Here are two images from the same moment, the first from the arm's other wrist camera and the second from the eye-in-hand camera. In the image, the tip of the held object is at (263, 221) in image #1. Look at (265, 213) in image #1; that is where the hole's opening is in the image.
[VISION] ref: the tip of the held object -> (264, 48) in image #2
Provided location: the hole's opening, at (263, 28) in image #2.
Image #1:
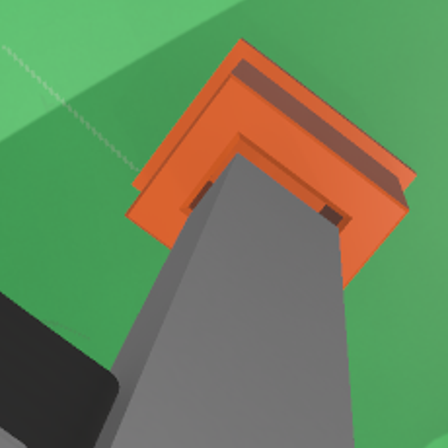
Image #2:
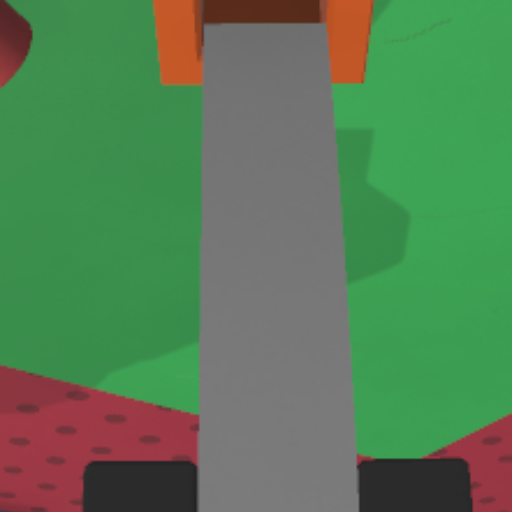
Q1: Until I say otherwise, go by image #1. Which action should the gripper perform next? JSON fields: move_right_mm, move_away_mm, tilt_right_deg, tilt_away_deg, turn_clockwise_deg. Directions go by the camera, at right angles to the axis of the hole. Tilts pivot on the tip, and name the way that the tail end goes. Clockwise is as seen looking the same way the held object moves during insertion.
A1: {"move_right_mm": 0.0, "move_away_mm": 0.0, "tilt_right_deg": 0, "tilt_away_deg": 0, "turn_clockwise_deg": 0}
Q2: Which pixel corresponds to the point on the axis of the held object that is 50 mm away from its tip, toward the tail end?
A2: (221, 417)
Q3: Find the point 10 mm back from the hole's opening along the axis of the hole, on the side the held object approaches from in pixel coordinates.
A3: (260, 236)
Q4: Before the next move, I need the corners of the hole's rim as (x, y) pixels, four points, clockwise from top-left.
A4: (239, 140), (343, 219), (290, 284), (187, 208)
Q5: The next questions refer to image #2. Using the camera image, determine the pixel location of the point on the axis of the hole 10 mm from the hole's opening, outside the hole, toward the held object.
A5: (265, 84)
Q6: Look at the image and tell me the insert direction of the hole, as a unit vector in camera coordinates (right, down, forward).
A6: [0.01, -0.89, 0.46]
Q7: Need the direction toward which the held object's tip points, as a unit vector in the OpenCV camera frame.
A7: [0.01, -0.89, 0.46]
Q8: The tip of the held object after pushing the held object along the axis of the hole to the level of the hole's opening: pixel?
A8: (263, 28)
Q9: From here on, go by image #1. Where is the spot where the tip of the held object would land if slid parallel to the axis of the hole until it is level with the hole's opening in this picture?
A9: (265, 213)
